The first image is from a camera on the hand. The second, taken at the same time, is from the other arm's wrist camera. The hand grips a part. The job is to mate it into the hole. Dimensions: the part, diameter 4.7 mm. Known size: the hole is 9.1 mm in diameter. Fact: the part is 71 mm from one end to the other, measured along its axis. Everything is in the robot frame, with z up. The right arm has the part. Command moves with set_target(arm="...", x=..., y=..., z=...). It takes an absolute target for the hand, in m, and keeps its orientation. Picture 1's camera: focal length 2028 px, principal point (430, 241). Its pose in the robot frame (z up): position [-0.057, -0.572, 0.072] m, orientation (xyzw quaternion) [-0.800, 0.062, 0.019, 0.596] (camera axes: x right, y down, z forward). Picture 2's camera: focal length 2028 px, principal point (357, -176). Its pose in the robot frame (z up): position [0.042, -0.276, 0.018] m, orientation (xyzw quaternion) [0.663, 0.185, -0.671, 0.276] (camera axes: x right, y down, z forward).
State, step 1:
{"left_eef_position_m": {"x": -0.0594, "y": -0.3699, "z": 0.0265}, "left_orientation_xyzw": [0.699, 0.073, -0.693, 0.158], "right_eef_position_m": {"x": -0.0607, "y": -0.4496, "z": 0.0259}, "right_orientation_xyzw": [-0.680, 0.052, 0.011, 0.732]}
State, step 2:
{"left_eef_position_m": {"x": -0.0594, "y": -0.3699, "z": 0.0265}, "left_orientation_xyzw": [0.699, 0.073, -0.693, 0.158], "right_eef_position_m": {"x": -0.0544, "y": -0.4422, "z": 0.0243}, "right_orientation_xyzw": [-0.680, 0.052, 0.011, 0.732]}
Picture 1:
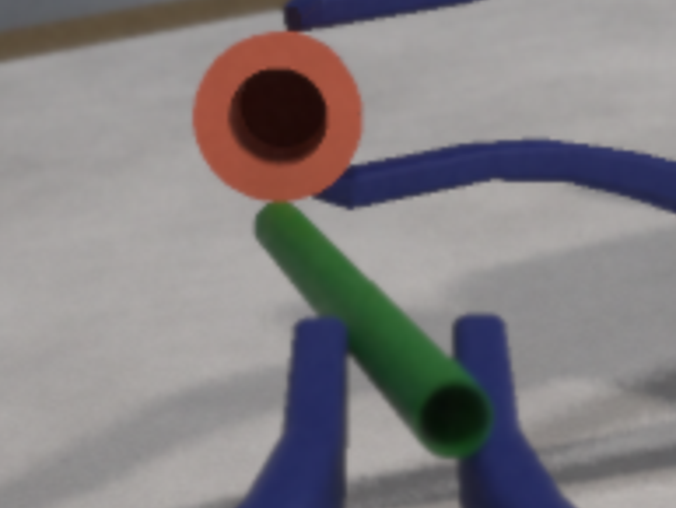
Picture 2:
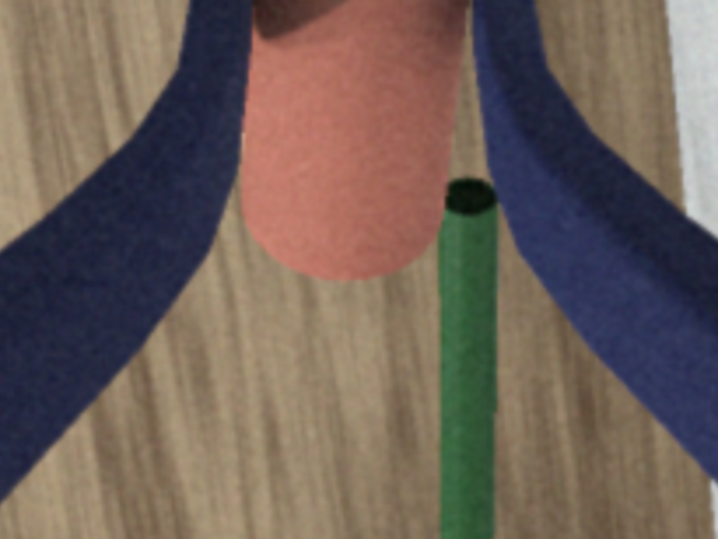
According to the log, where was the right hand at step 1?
{"x": -0.0607, "y": -0.4496, "z": 0.0259}
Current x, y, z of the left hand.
{"x": -0.0594, "y": -0.3699, "z": 0.0265}
